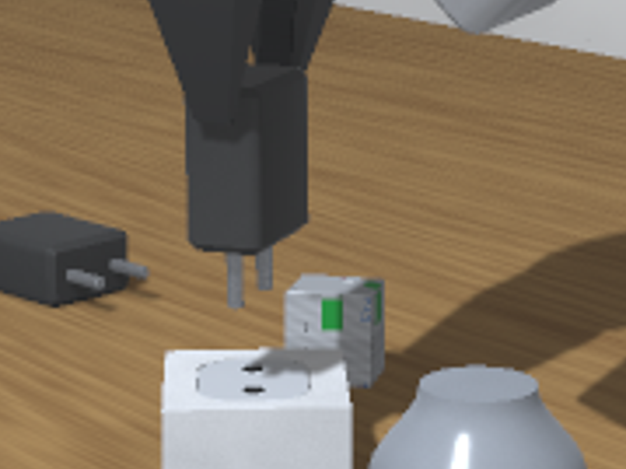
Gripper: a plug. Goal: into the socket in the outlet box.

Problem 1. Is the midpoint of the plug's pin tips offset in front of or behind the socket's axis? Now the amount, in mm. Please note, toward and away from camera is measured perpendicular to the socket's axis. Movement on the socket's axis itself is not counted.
Hard to tell from this view: somewhere between 5 mm in front and 8 mm behind. I'd look again from closer, or from another side.
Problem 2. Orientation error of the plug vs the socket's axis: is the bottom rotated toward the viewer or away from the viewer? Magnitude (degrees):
0°
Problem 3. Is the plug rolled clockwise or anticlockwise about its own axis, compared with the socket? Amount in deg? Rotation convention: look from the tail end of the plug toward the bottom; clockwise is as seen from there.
25° clockwise
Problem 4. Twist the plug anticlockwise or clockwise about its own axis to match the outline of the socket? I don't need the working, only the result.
Anticlockwise
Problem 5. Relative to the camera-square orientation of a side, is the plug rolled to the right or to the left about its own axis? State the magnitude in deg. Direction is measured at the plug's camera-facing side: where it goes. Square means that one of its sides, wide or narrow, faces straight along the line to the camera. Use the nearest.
24° left
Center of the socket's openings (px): (253, 379)
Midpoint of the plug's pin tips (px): (250, 298)
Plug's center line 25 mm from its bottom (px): (248, 207)
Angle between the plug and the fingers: 3°
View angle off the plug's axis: 75°
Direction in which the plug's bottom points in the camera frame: [0.02, 0.96, 0.26]
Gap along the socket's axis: 23 mm
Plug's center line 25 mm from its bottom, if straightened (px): (248, 207)
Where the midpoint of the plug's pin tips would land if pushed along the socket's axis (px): (251, 380)
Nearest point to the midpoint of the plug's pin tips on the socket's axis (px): (251, 297)
